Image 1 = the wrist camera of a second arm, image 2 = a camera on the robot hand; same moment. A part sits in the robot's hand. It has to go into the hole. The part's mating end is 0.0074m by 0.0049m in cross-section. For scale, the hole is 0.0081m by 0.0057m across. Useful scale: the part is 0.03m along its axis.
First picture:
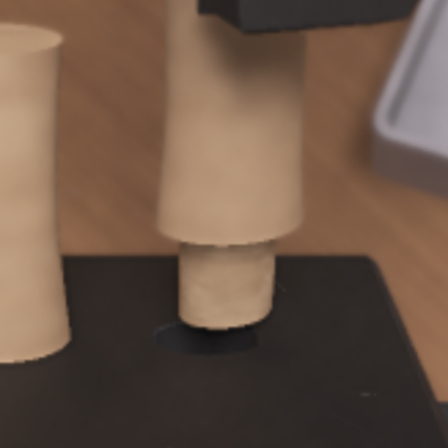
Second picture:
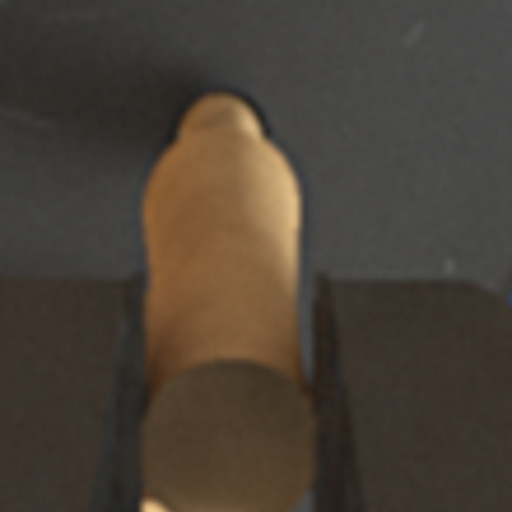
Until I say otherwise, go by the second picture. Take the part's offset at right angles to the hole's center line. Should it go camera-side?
No.
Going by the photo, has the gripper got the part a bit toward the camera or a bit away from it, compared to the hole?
A bit toward the camera, 1.3 mm.
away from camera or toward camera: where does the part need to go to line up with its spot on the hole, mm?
away from camera, 1.3 mm
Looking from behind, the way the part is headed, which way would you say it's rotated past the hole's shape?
Counterclockwise.
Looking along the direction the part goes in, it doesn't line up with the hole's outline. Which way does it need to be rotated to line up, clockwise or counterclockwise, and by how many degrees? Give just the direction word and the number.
clockwise 14
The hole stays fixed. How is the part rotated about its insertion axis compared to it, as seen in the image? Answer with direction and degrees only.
counterclockwise 14 degrees
